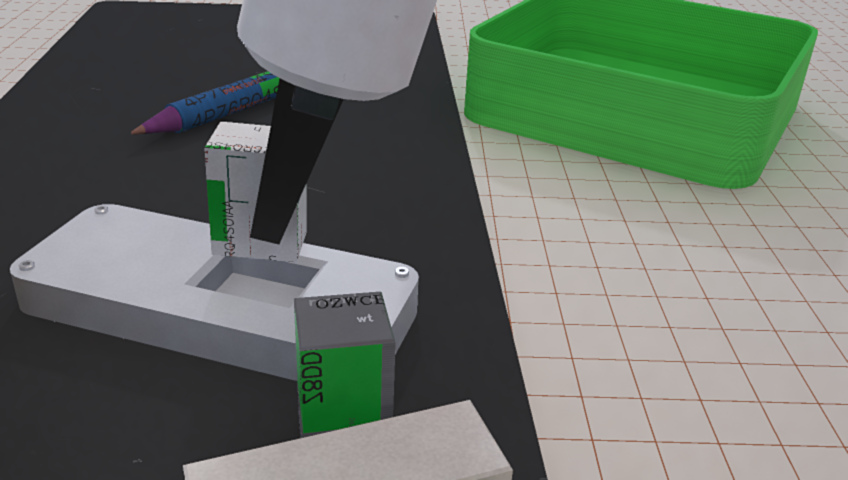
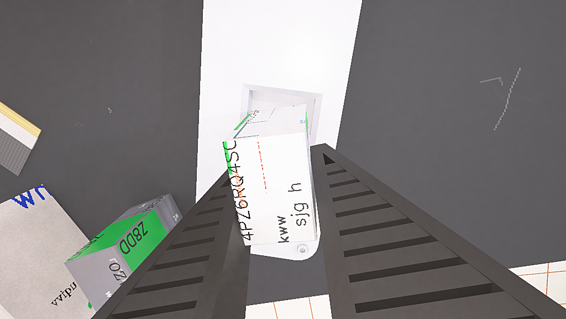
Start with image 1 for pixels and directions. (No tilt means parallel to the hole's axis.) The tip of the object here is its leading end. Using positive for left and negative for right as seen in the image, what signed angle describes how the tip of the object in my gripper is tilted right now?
2°
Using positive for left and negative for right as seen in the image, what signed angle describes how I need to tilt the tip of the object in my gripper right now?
-2°
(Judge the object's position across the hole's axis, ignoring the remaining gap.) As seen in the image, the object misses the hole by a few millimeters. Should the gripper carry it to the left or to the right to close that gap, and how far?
To the left, 1 mm
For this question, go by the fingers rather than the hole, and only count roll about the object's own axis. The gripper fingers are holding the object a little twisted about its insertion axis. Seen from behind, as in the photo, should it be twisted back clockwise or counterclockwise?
Counterclockwise
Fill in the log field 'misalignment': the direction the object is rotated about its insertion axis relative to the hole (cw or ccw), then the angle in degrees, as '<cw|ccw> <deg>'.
ccw 15
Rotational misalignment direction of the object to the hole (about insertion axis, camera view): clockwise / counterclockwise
counterclockwise
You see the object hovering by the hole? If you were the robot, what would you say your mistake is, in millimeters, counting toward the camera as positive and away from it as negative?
-3 mm
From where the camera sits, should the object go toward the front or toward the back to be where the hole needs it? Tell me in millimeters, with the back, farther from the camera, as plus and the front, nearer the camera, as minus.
-3 mm
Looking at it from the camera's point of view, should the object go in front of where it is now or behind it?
front
